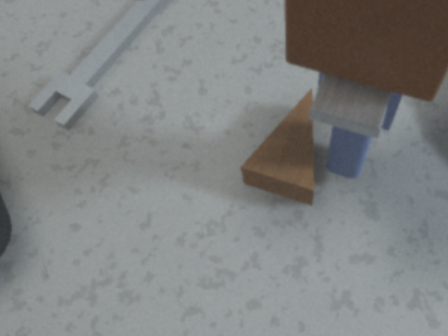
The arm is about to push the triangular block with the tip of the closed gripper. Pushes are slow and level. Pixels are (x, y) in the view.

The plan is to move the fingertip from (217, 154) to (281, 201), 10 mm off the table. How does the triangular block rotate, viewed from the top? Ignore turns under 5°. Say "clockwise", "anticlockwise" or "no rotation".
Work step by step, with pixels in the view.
In the view, it goes mostly right.
The center of mass is at (289, 155).
The push's line passes below the center of mass.
Pushing right, below the center of mass, turns it counterclockwise.
Answer: anticlockwise
